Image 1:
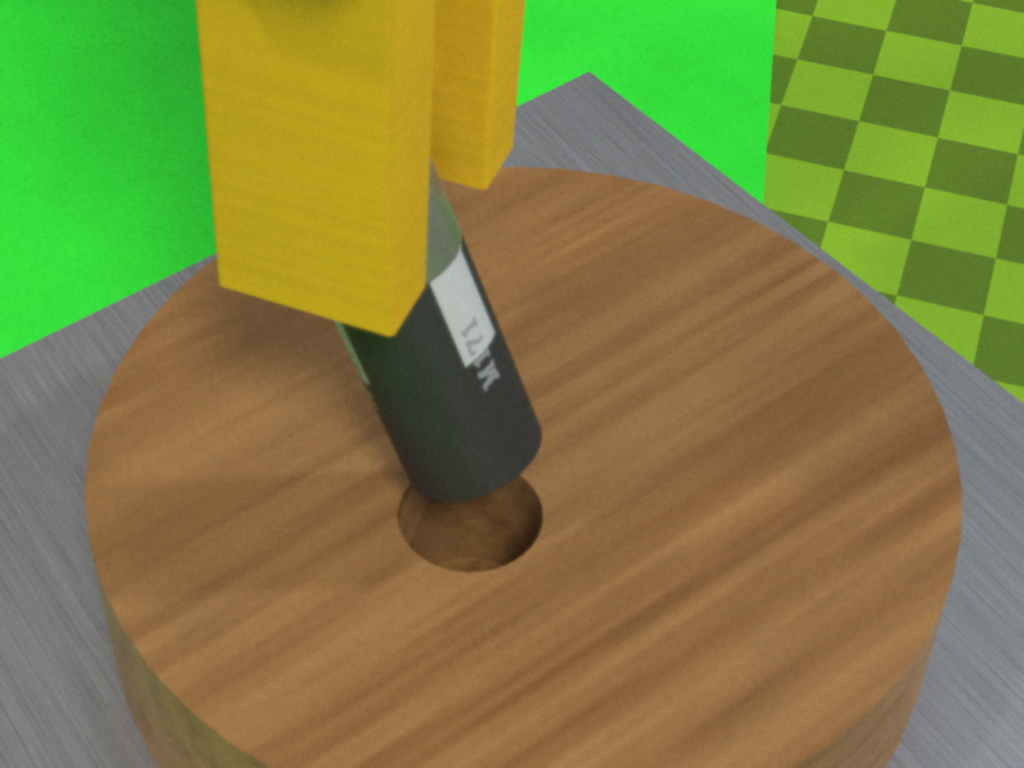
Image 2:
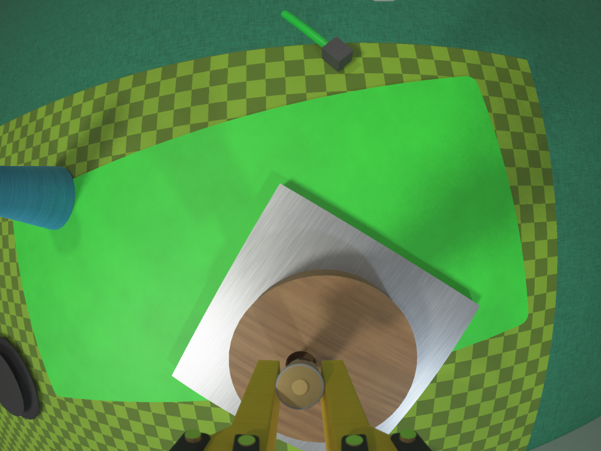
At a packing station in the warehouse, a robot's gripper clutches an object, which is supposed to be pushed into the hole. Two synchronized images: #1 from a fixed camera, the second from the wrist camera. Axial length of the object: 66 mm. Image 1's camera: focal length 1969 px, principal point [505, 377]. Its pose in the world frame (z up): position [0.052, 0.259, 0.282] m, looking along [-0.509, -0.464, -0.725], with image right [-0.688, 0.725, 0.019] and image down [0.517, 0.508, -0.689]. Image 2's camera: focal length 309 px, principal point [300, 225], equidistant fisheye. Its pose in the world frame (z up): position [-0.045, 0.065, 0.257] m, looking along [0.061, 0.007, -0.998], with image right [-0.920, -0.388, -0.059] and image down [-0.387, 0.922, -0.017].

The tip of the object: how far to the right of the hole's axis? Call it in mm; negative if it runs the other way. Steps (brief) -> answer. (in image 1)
Tip at [475, 454], hole at [470, 514]
Gap along the axis ≈ 10.7 mm
Pushed straight in, it lands at [474, 507]
Its miss has a component of 4.4 px to the right
Scale that way ≈ 7.57 px/mm
Offset = 4.4 / 7.57 = 0.6 mm
Answer: +0.6
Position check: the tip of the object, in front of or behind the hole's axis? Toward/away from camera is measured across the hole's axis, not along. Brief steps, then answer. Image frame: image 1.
Image 1: tip at [475, 454], hole at [470, 514]
Image 2: tip at [302, 373], hole at [301, 365]
Let g be the gap along the axis, d the offset away from image 1's camera, and s the offset to the right in image 1
s ≈ 0.6 mm
In image 1 it looks 7.7 mm out along the axis: 0.64 g + 0.77 d = 7.7
In image 2 it looks 4.5 mm out along the axis: 0.42 g - 0.42 d + 0.8 s = 4.5
Solving: g = 10.7 mm, d = 1.1 mm
Answer: Behind
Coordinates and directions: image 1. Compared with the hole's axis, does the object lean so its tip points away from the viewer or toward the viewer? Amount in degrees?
10° toward
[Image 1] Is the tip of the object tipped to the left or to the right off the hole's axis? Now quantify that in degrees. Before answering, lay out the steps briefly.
Tip at [475, 454]
20 mm back along its center line: [422, 334]
If it were straight, that would be at [476, 345]
The difference has a component of 54.4 px to the left
At about 8.21 px/mm, that's 54.4 / 8.21 = 6.6 mm
Its back end leans asin(6.6 / 20) = 19° that way, so its tip points to the right
Answer: 19° right
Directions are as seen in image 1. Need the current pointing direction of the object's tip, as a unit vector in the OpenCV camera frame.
[0.31, 0.76, 0.57]
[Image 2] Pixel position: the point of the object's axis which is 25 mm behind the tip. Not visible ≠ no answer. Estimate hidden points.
[301, 377]
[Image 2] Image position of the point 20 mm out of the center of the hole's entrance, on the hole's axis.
[299, 379]
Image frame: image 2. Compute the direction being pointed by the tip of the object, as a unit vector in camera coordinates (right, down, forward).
[0.02, 0.38, 0.92]
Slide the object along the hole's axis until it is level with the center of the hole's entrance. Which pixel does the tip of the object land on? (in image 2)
[303, 365]
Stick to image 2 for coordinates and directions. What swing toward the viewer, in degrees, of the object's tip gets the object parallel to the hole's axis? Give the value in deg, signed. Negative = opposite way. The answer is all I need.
+22
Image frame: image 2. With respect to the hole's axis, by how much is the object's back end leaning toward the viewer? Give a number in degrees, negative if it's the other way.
+22
